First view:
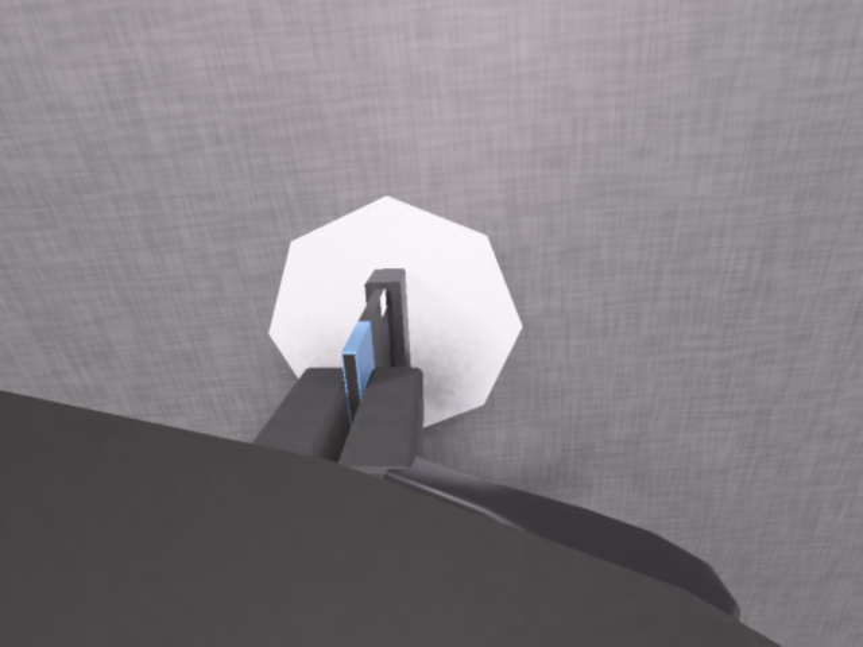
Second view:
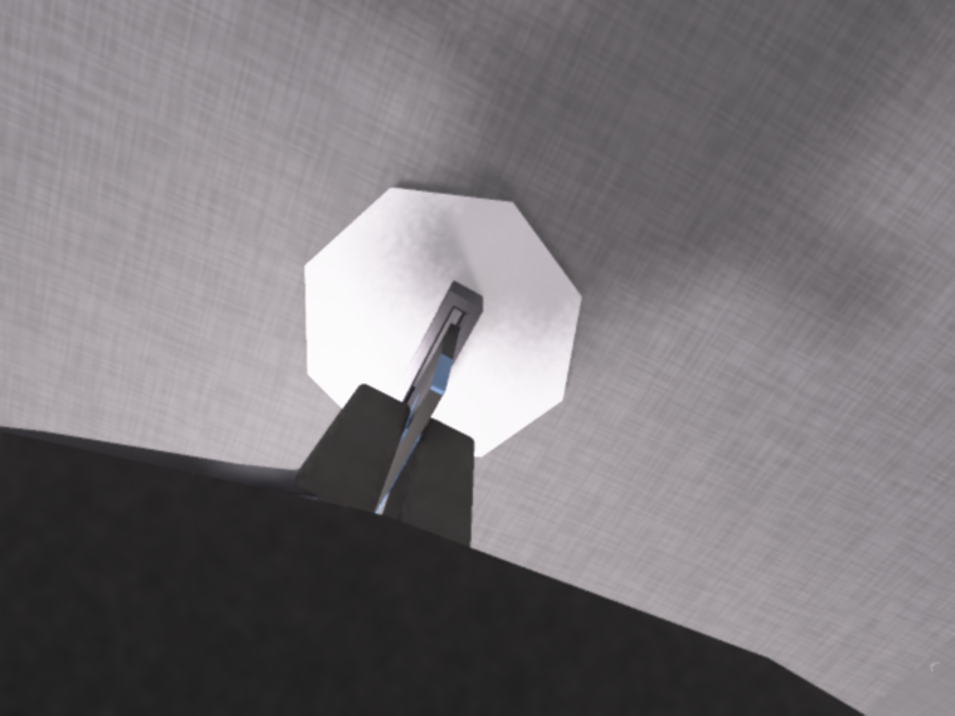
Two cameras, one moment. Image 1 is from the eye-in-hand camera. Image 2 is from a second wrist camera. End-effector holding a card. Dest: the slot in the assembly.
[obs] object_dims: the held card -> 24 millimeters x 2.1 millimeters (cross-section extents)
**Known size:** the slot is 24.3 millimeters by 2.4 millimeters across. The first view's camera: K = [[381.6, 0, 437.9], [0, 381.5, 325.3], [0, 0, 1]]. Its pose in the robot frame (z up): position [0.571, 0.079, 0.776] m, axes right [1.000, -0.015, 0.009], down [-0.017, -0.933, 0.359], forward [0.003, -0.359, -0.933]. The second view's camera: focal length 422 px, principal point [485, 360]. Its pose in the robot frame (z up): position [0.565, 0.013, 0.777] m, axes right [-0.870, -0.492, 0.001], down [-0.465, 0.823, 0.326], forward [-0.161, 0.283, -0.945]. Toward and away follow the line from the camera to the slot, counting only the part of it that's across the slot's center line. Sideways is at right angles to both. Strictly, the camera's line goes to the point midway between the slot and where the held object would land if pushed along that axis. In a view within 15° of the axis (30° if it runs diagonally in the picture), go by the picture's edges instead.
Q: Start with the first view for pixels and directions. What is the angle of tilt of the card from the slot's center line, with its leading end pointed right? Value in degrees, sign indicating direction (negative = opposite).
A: 0
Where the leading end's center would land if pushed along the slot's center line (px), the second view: [429, 371]
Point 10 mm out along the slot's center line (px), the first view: [381, 364]

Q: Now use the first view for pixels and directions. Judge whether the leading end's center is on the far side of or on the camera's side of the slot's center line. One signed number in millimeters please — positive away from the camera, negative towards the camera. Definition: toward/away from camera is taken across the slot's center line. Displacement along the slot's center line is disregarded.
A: -1.8

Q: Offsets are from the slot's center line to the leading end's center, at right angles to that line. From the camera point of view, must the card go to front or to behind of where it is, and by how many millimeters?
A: To behind, 1.8 mm
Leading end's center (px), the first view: [384, 340]
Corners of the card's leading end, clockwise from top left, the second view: [450, 321], [460, 327], [407, 423], [398, 419]
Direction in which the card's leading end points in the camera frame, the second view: [0.00, -0.32, 0.95]
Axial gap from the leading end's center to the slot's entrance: 1.8 mm
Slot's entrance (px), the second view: [432, 363]
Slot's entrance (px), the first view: [387, 345]
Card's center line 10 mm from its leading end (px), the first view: [378, 360]
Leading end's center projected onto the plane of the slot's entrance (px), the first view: [385, 337]
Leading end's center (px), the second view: [428, 374]

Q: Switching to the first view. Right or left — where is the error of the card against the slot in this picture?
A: Left

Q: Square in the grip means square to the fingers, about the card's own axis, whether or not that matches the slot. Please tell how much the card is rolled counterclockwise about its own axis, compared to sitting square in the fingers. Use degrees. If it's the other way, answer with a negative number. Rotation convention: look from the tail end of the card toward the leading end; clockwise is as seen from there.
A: 1
